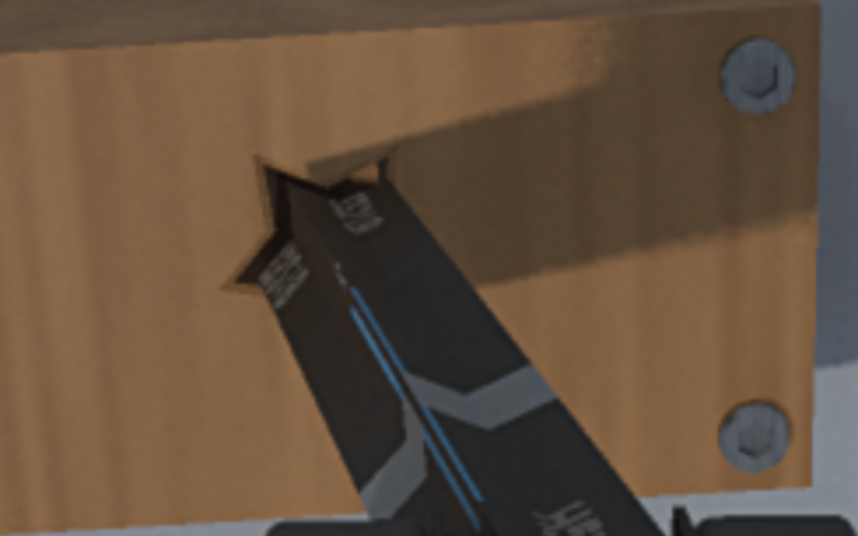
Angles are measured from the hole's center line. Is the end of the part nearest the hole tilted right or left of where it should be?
left
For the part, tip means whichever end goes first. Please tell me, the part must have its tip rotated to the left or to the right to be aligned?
To the right.
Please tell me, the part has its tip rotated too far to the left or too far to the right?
Too far to the left.
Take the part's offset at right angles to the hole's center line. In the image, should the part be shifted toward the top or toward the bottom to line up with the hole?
Toward the bottom
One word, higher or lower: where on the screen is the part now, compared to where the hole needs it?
higher
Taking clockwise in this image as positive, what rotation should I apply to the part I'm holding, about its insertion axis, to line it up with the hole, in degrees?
-3°
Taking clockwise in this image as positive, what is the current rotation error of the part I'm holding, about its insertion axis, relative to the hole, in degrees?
+3°
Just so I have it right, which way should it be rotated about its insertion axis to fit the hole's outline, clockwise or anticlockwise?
Anticlockwise
